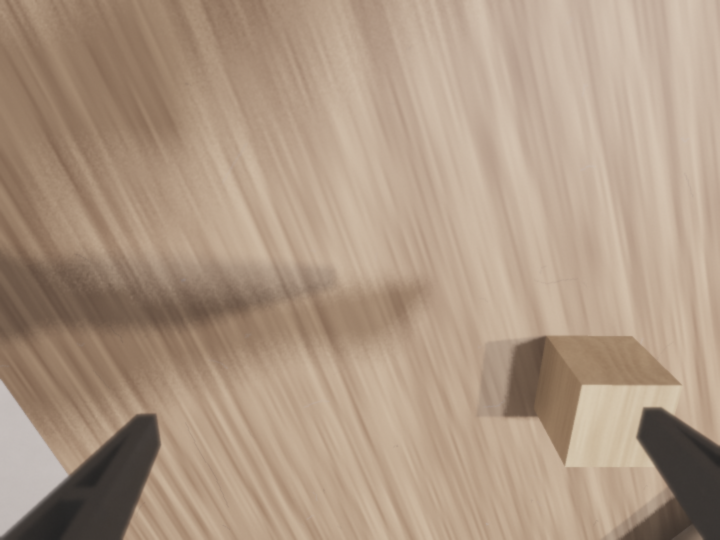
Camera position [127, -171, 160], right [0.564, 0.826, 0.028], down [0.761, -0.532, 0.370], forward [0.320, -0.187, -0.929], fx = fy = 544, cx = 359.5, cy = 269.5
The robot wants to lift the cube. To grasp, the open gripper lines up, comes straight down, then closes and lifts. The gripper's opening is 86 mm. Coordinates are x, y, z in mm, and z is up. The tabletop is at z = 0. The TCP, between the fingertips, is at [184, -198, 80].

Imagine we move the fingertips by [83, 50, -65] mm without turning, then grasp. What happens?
It's held firmly, and lifts cleanly.

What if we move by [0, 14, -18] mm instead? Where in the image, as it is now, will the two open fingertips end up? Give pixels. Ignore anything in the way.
[241, 337] and [659, 333]

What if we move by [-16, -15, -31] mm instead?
[103, 324] and [484, 321]
